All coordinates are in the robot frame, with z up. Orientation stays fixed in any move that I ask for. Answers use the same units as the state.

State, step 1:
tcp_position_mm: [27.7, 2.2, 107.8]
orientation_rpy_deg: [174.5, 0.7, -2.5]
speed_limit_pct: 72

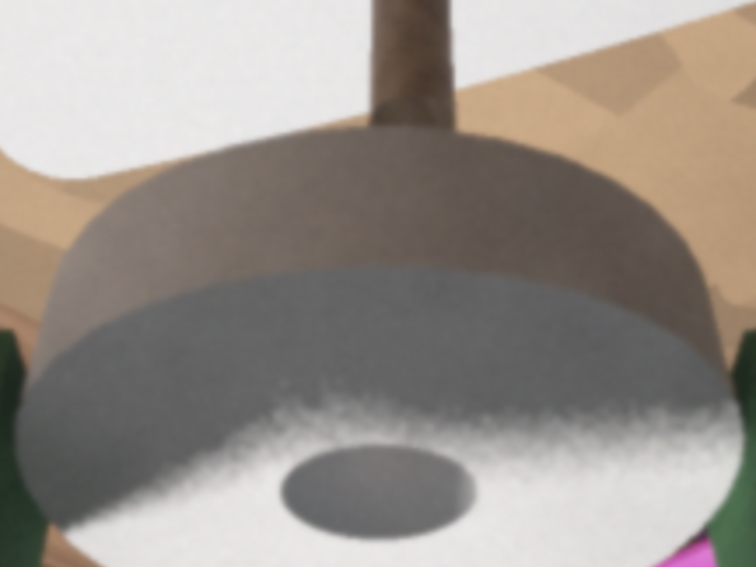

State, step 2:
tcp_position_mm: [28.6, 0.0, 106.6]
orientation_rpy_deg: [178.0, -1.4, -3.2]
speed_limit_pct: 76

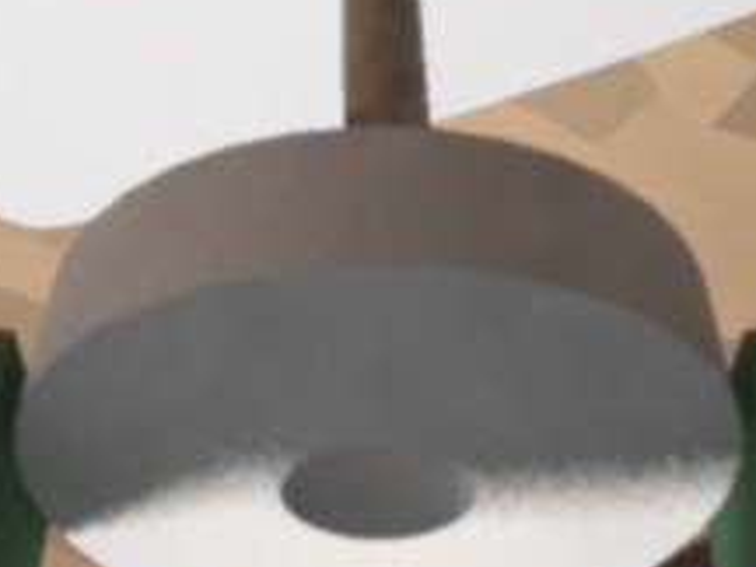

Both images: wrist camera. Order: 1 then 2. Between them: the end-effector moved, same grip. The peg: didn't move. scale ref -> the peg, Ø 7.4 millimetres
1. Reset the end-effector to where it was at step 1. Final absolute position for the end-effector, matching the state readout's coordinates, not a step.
[27.7, 2.2, 107.8]
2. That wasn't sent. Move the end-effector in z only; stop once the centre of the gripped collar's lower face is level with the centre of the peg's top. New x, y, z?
[28.6, 0.0, 83.4]
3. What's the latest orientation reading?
[178.0, -1.4, -3.2]
